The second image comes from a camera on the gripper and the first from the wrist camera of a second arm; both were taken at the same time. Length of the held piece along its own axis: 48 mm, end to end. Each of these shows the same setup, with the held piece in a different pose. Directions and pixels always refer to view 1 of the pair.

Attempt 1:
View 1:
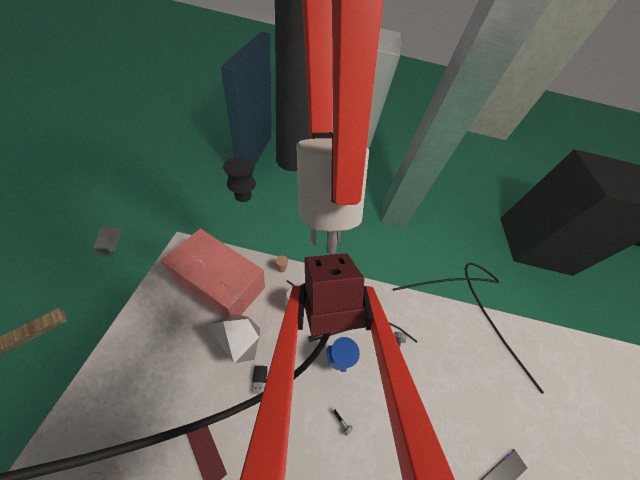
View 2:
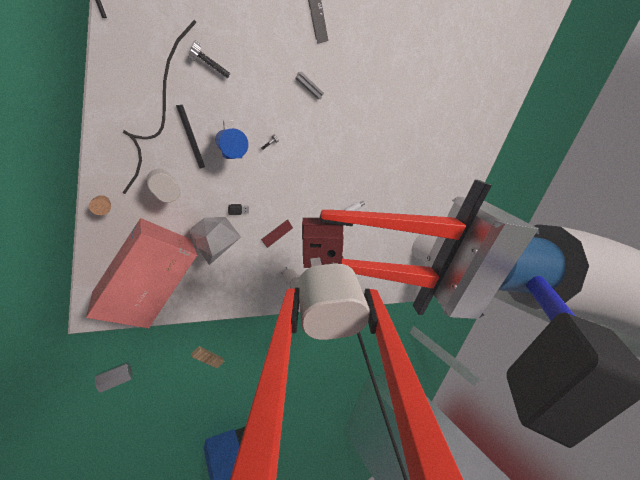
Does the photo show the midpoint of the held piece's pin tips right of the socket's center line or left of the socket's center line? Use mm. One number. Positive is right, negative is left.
-2.2

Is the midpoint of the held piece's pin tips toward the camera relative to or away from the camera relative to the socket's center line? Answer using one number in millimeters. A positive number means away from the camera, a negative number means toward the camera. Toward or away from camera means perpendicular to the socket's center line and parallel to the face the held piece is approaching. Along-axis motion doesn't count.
-0.6

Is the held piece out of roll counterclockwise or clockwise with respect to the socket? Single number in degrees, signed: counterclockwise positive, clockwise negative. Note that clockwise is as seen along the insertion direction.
2.9

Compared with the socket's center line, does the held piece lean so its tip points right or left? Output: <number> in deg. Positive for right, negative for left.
-1.3

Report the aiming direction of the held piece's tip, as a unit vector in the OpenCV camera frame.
[-0.01, 0.87, 0.49]

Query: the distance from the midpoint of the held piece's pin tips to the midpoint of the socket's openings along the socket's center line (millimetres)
11.6 mm

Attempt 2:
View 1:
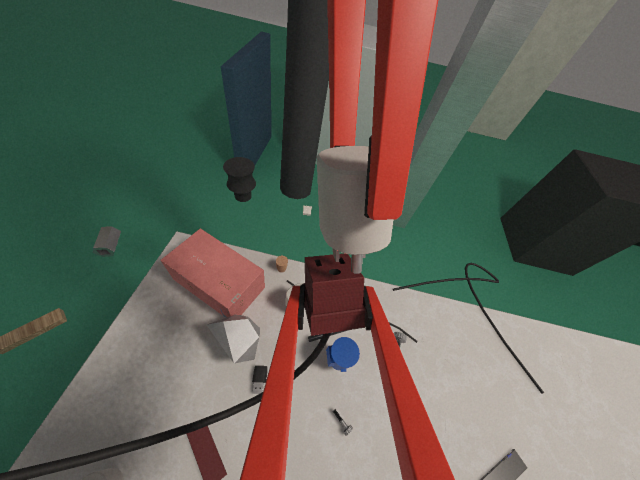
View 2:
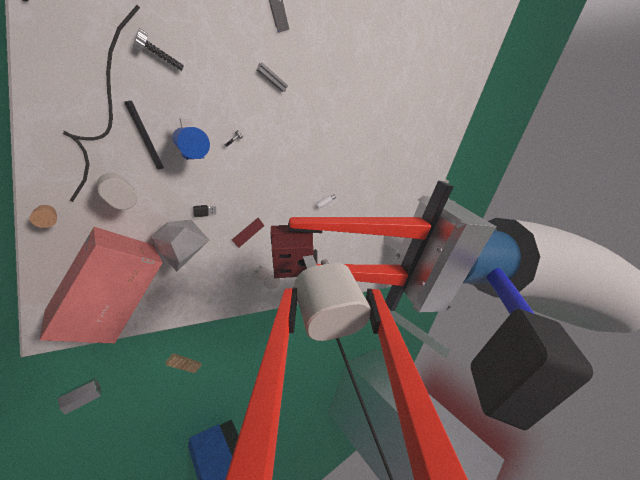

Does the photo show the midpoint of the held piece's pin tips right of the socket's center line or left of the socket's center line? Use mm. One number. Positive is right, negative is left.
9.7

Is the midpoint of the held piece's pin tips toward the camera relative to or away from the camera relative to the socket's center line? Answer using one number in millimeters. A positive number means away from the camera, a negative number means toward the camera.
-12.0

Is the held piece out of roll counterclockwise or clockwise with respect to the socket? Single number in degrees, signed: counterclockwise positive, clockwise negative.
0.0

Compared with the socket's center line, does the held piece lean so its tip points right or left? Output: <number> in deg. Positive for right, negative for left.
1.0

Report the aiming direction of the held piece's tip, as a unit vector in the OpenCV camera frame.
[0.04, 0.84, 0.54]

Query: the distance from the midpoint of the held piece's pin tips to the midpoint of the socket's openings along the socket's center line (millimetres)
8.6 mm
